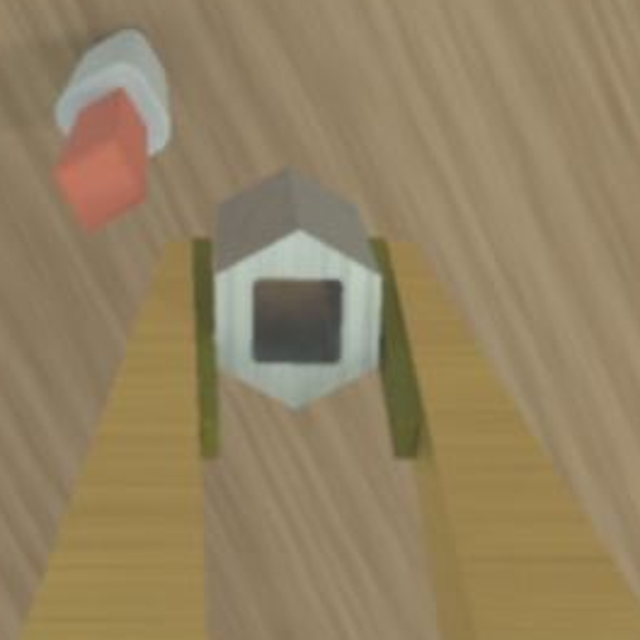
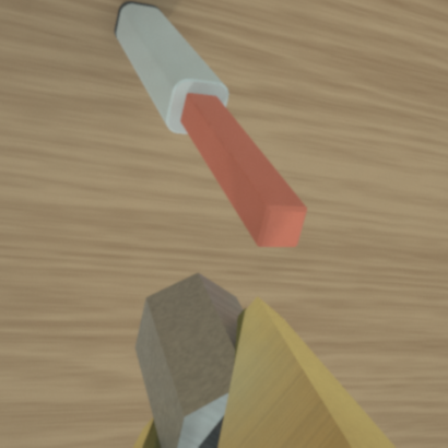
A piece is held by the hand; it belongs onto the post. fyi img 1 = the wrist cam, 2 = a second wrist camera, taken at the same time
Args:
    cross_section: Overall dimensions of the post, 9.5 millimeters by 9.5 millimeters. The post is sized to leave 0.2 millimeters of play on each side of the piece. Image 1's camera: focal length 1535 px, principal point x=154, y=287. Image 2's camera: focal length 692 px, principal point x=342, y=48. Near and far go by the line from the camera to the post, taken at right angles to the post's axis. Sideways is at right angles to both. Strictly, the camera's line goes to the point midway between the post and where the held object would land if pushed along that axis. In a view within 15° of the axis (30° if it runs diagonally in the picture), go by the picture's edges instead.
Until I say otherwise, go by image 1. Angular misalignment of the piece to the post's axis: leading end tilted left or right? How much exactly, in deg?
2 degrees right

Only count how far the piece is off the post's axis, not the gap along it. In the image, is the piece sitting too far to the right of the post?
Yes

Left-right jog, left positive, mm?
24.3 mm

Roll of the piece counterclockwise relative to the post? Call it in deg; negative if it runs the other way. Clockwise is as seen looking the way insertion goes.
-30

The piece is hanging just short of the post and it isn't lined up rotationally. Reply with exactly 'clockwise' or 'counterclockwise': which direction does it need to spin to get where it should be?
counterclockwise

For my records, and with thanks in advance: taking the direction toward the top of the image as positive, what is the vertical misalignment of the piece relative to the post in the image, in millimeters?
-6.7 mm

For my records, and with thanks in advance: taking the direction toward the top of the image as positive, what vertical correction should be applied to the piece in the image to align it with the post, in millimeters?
+6.7 mm

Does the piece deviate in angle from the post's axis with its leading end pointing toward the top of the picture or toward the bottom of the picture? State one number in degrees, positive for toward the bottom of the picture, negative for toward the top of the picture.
-3

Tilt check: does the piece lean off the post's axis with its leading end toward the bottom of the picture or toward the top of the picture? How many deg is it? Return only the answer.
3 degrees up
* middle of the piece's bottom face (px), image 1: x=285, y=243
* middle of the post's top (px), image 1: x=99, y=186
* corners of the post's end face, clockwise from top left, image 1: x=57, y=175, x=109, y=145, x=140, y=197, x=88, y=227
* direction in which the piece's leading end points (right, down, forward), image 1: [0.04, -0.29, 0.96]
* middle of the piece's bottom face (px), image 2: x=186, y=320
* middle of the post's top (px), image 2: x=283, y=228
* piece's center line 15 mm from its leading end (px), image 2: x=205, y=368
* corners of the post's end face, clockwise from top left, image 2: x=270, y=210, x=305, y=211, x=296, y=245, x=261, y=245
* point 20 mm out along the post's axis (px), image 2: x=322, y=283
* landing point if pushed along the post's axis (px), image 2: x=180, y=306
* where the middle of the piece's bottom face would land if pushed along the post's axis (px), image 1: x=282, y=236

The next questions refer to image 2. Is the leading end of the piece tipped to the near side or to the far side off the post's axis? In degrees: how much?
4 degrees to the far side

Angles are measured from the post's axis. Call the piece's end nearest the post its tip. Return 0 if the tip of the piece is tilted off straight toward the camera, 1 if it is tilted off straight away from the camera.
1
